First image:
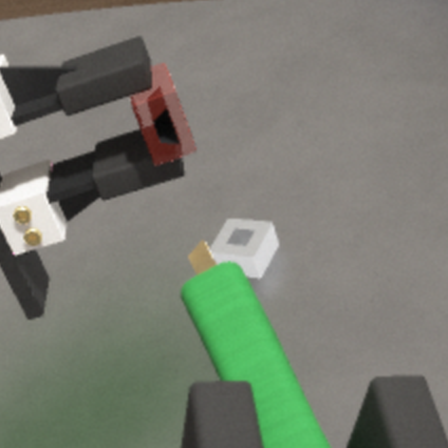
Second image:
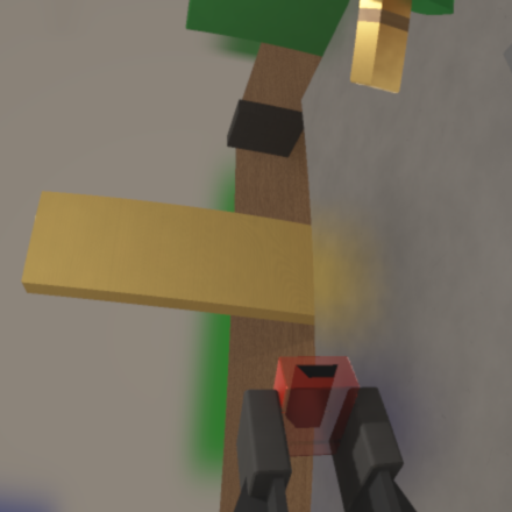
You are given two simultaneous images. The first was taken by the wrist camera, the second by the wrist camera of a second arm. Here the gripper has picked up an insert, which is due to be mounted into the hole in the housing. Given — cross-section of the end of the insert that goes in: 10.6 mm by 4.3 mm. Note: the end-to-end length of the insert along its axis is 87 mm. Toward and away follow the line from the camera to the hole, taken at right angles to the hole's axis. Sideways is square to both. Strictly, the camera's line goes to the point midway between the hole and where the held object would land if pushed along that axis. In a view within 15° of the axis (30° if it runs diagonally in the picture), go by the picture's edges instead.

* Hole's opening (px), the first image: (165, 129)
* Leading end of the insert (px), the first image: (203, 261)
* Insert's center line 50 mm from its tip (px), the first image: (285, 434)
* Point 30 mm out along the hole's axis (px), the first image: (178, 174)
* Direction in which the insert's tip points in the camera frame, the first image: [-0.12, -0.57, 0.81]
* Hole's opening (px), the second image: (319, 371)
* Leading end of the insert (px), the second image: (379, 88)
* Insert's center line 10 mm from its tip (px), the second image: (386, 38)
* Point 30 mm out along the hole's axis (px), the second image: (342, 266)
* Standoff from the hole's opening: 69 mm
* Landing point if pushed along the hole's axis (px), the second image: (326, 371)
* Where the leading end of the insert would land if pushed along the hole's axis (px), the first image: (167, 135)

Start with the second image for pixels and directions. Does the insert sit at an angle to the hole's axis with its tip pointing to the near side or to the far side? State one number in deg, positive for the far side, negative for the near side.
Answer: -8

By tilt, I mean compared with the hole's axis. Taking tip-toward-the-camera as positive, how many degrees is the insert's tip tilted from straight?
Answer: 8 degrees

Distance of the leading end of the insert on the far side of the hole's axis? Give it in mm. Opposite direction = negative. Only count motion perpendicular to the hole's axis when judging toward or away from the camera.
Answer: +1

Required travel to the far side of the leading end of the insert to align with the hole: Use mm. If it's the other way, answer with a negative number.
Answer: -1

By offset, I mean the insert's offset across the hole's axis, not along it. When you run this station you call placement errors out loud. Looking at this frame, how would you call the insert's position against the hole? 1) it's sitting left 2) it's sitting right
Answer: 2

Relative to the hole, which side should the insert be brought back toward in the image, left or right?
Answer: Left
